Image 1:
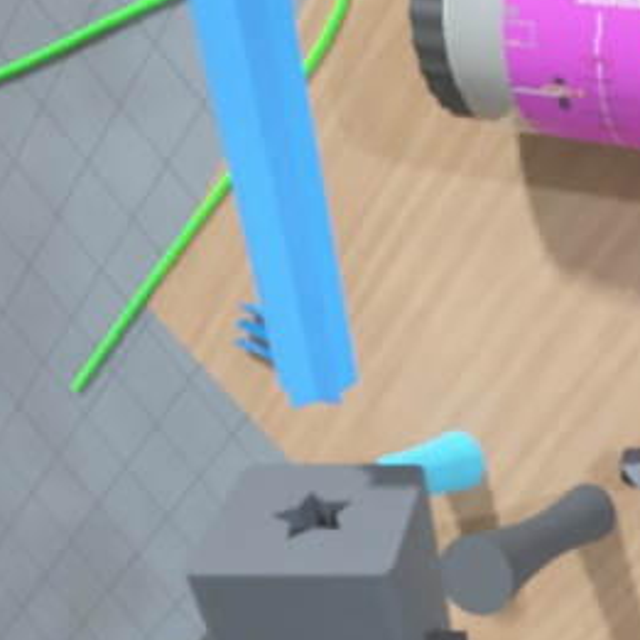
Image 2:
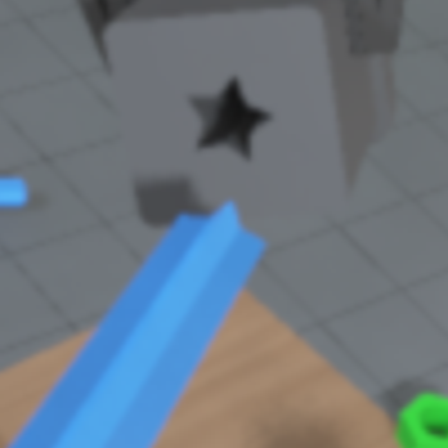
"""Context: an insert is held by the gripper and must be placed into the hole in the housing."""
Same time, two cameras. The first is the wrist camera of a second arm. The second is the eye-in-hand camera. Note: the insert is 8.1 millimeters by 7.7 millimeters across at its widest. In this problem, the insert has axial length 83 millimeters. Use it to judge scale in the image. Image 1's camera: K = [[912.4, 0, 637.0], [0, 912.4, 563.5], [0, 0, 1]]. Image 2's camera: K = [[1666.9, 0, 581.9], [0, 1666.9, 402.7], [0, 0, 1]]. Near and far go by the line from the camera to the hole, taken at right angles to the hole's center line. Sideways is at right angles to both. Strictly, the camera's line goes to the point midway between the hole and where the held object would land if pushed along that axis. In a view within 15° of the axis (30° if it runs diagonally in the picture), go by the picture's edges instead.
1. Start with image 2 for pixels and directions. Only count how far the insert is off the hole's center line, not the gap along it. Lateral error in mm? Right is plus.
5.1 mm
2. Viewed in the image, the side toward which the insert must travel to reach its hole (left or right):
Left
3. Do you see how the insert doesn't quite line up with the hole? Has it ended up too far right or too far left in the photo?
It's ended up too far right.
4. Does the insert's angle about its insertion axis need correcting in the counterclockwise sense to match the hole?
Yes.
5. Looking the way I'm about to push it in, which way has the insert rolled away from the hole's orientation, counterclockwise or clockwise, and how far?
Clockwise, 5°.
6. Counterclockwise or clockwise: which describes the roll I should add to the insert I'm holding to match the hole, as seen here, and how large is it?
Counterclockwise, 5°.
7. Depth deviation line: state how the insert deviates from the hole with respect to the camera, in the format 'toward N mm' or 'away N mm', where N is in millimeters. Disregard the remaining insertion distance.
away 7.1 mm
